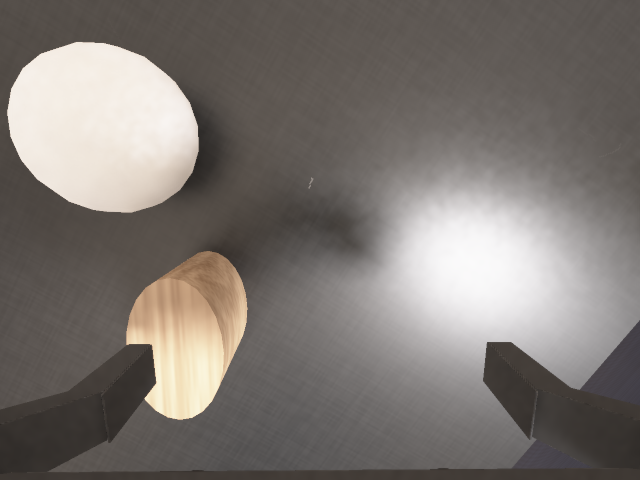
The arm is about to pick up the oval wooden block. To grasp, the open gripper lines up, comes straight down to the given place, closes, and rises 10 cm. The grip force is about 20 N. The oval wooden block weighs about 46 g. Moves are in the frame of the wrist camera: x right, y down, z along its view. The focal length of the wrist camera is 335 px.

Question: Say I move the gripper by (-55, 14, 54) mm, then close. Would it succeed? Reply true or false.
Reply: true

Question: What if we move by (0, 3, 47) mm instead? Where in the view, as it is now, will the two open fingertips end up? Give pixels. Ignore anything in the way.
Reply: (205, 332) and (434, 331)

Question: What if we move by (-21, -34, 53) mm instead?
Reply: (165, 250) and (385, 248)

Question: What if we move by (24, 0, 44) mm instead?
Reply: (256, 327) and (490, 326)

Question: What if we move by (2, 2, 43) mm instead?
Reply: (207, 333) and (441, 331)
